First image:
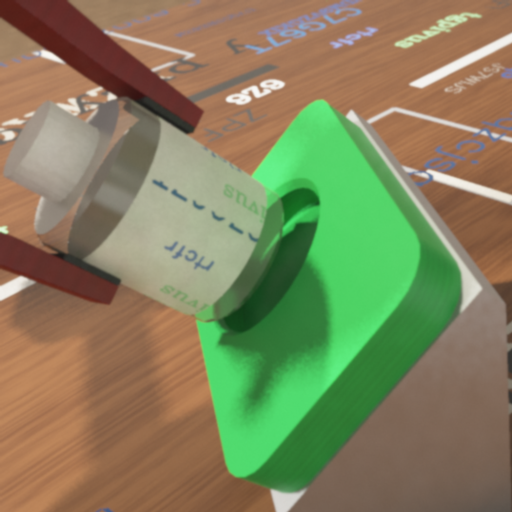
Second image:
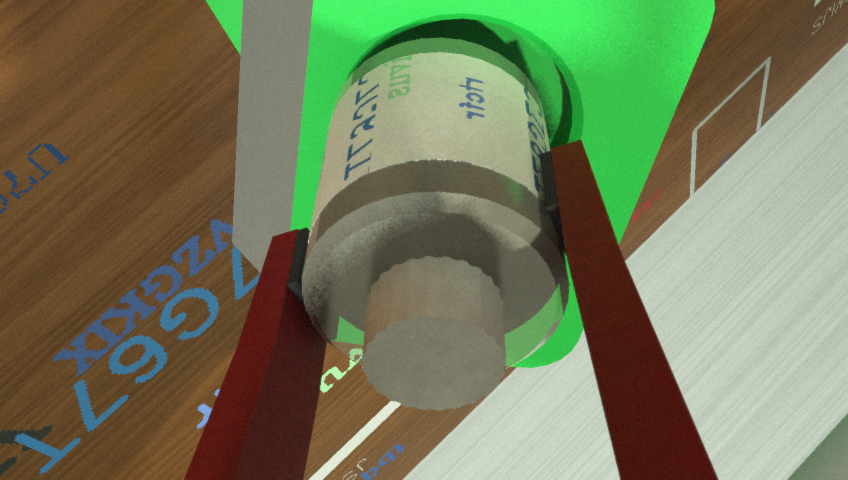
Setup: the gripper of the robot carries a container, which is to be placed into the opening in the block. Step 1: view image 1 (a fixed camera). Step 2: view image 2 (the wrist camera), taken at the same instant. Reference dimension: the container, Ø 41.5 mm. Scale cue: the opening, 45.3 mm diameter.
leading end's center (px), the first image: (240, 258)
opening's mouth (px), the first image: (263, 255)
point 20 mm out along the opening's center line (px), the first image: (201, 220)
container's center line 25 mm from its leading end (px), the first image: (161, 213)
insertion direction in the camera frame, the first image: [0.68, 0.40, 0.61]
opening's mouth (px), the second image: (459, 128)
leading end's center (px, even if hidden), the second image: (437, 128)
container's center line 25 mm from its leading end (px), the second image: (436, 210)
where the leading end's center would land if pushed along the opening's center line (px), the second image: (438, 117)
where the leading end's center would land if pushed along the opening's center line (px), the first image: (253, 264)
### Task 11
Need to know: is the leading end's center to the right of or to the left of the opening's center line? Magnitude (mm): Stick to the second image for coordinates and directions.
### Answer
4.2 mm left
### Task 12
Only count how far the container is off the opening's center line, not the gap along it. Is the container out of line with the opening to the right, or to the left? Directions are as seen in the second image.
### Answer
left
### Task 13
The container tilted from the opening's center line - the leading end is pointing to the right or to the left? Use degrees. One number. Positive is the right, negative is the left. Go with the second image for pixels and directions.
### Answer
-1
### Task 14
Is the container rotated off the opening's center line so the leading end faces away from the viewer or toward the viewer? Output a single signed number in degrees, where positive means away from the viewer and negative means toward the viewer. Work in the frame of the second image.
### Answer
-1
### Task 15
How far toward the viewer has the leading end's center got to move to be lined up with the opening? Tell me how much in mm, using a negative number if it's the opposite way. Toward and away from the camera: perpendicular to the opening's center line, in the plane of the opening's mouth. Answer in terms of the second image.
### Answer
-2.4
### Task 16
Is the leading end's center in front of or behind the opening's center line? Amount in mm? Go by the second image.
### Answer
2.4 mm in front
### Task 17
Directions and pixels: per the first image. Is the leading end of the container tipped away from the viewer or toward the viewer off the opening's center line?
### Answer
away
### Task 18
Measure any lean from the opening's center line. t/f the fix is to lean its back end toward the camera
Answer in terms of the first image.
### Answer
false
